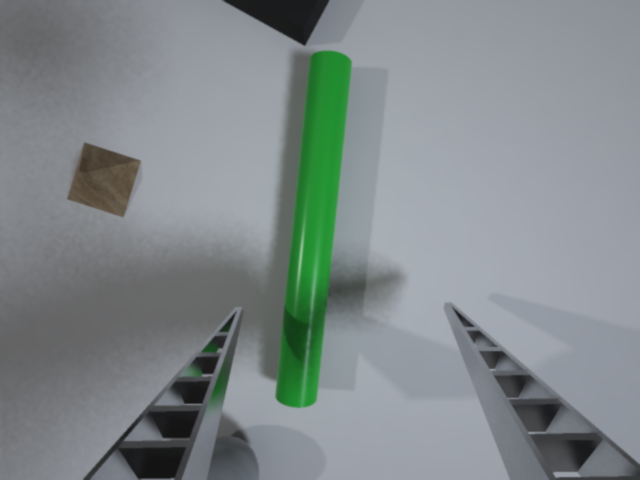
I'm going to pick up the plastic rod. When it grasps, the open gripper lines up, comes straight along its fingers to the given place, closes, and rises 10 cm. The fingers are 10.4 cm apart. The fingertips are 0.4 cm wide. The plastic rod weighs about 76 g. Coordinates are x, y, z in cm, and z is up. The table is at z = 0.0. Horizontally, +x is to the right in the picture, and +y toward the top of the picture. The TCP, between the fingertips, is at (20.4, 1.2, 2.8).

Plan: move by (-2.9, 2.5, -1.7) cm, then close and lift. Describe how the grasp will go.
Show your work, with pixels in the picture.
Open fingertips: (199, 258) and (382, 254)
Their height above the table: 1.0 cm
Way in: clear.
The fingers overlap it by 1.7 cm from their tips.
Width at the pads: 2.4 cm
Once gripped, the pads press on it about 10° from head-on.
Weight: about 76 g
Center of mass: (313, 231)
The pads can hold that.
Answer: It's held firmly, and lifts cleanly.
